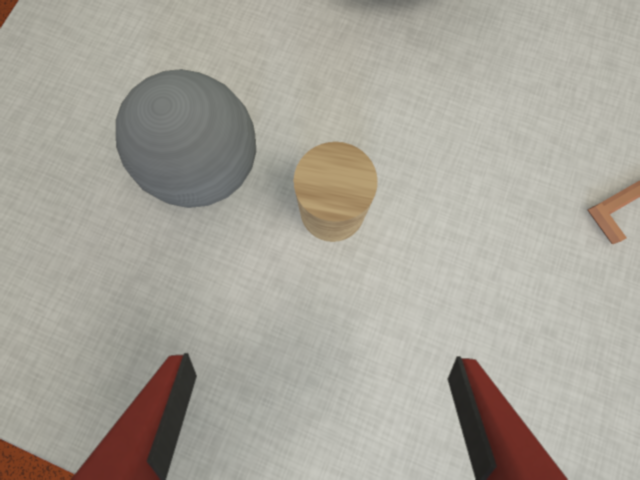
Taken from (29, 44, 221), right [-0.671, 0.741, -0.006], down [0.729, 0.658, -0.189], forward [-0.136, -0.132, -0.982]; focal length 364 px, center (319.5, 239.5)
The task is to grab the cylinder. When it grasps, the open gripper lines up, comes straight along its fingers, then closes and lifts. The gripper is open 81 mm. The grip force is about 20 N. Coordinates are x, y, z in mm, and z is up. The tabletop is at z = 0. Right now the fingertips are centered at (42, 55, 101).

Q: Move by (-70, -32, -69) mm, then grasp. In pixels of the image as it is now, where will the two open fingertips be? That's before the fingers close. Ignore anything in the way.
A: (289, 202) and (440, 203)

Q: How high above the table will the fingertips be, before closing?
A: 33 mm

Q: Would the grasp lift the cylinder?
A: Yes

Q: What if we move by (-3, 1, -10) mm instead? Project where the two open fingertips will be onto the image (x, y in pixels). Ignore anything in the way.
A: (212, 354) and (450, 357)

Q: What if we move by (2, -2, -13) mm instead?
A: (197, 358) and (430, 361)

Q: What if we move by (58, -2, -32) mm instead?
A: (109, 466) and (323, 470)

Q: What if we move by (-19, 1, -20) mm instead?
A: (251, 318) and (467, 320)

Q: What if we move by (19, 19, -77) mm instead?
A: (244, 397) and (403, 399)

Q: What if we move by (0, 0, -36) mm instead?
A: (223, 351) and (420, 353)
